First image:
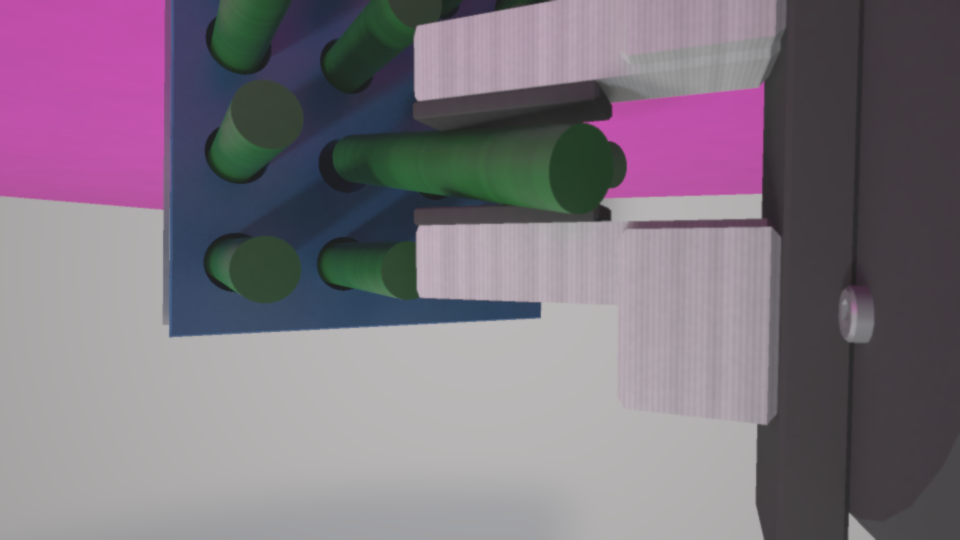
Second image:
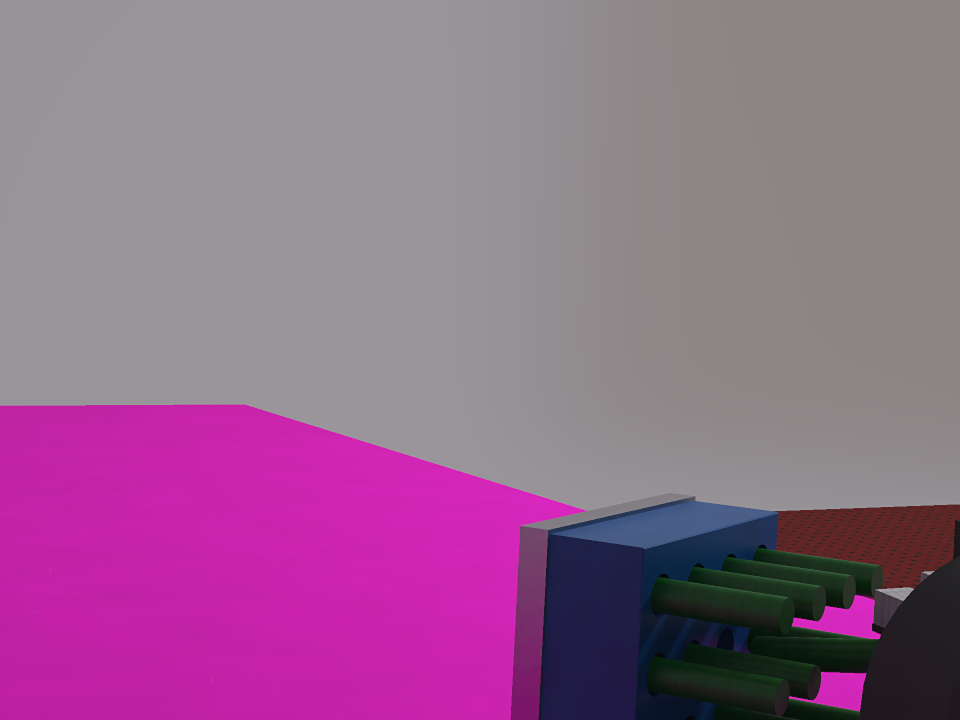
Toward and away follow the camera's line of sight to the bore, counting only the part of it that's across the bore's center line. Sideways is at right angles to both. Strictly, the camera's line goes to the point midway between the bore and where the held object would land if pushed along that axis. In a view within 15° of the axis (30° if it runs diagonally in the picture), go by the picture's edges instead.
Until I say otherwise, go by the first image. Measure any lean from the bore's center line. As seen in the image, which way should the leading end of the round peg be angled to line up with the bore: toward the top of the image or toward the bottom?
bottom

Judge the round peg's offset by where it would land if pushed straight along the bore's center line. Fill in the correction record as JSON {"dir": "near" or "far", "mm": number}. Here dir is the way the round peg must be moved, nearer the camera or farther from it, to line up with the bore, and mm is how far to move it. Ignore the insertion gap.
{"dir": "far", "mm": 0.8}

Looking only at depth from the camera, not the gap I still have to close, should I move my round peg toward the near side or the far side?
Toward the far side.

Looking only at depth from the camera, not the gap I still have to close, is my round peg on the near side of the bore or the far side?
It's on the near side.
